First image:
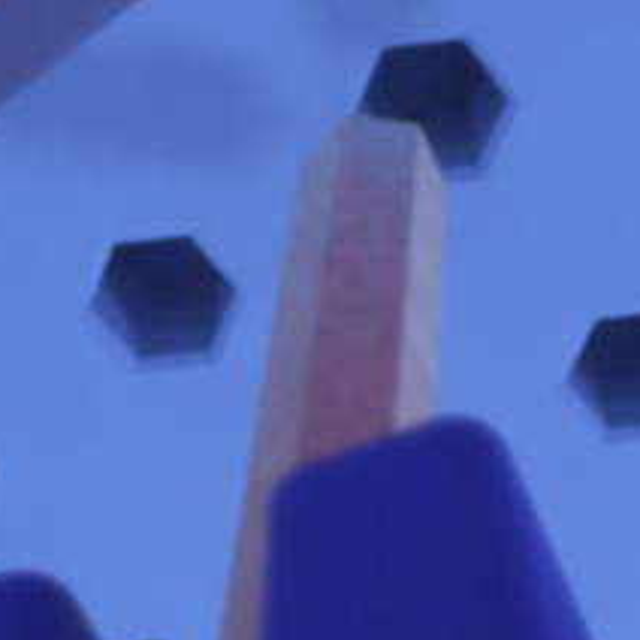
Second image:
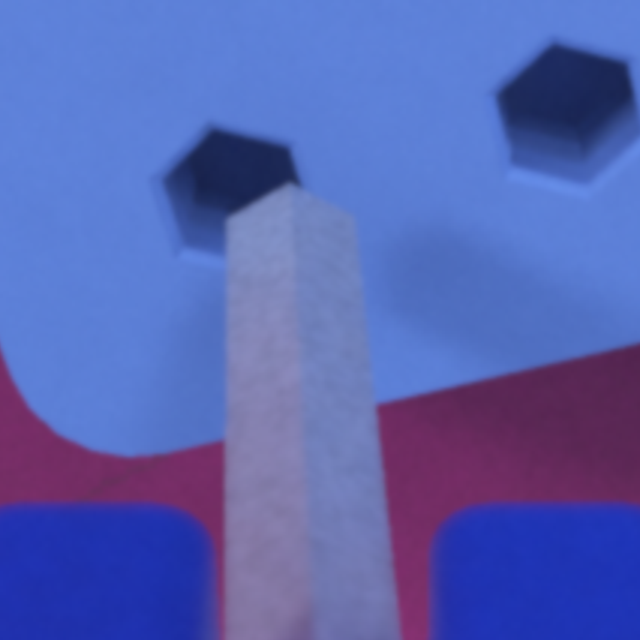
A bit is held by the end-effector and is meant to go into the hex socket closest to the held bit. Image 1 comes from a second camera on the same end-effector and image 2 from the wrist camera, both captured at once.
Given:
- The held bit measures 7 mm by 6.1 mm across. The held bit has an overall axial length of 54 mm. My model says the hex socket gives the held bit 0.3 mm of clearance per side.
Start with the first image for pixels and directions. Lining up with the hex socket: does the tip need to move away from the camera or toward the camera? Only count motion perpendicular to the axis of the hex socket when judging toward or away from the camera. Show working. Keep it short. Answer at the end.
The first image: tip at (373, 174), hex socket at (430, 111)
The second image: tip at (291, 247), hex socket at (236, 202)
Let g be the gap along the axis, d the offset away from the first image's camera, and s the offset to the right in the first image
s ≈ -2.8 mm
In the first image it looks 2.8 mm out along the axis: 0.37 g + 0.93 d + 0.03 s = 2.8
In the second image it looks 1.7 mm out along the axis: 0.41 g - 0.9 d - 0.18 s = 1.7
Solving: g = 5.2 mm, d = 1.0 mm
=> toward
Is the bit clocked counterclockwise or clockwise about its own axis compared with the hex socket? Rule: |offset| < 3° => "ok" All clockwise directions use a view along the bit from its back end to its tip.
clockwise
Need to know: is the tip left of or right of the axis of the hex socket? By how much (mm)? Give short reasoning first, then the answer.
Tip at (373, 174), hex socket at (430, 111)
Gap along the axis ≈ 5.2 mm
Pushed straight in, it lands at (373, 131)
Its miss has a component of 57.5 px left
Scale that way ≈ 20.41 px/mm
Offset = 57.5 / 20.41 = 2.8 mm
=> 2.8 mm left
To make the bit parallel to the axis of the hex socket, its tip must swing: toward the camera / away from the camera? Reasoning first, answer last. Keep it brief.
Tip at (373, 174)
20 mm back along its center line: (349, 388)
If it were straight, that would be at (373, 374)
The difference has a component of 14.5 px away from the camera
At about 21.94 px/mm, that's 14.5 / 21.94 = 0.7 mm
Its back end leans asin(0.7 / 20) = 2° that way, so its tip points toward the camera
=> away
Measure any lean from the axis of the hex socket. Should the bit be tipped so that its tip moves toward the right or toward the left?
Its tip should move toward the left.
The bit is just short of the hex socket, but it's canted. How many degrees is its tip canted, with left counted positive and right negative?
-3°
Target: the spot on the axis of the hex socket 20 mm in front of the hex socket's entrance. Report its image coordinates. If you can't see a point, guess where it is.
(440, 293)
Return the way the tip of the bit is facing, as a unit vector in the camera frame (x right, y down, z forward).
[0.05, -0.57, 0.82]
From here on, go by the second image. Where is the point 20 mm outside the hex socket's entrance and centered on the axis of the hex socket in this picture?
(209, 392)
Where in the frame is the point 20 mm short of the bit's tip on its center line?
(301, 447)
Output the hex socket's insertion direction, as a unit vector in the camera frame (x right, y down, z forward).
[0.00, -0.54, 0.84]
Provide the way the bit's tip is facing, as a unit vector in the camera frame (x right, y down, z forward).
[-0.06, -0.53, 0.85]
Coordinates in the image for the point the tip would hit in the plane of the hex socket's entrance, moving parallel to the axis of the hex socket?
(295, 203)
